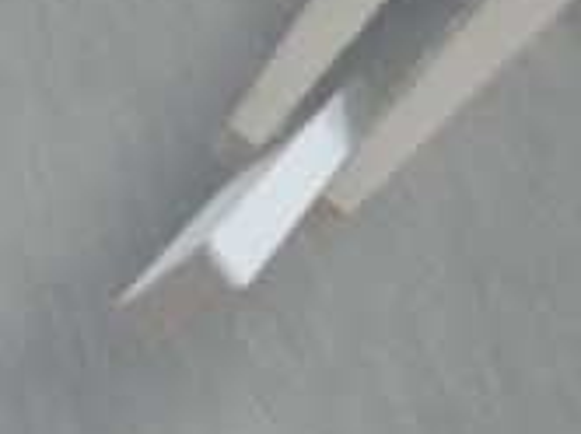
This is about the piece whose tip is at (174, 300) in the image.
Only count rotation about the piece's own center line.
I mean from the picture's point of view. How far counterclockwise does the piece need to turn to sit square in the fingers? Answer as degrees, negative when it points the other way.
+15
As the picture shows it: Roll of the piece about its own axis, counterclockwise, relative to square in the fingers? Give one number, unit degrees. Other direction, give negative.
-15
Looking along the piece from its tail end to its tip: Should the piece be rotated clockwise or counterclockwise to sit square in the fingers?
clockwise
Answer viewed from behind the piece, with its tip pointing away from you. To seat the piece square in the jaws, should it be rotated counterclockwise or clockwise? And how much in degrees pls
15° clockwise
